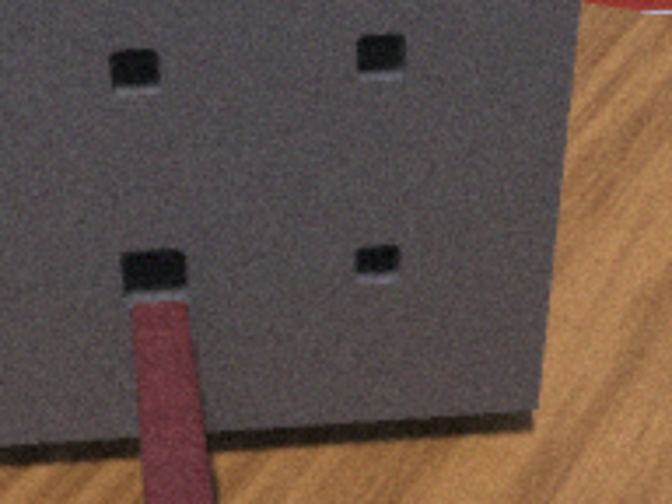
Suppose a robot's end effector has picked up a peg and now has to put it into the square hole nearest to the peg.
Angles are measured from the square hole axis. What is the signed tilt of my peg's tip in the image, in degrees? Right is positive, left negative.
-4°
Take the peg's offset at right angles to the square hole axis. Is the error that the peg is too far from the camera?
Yes
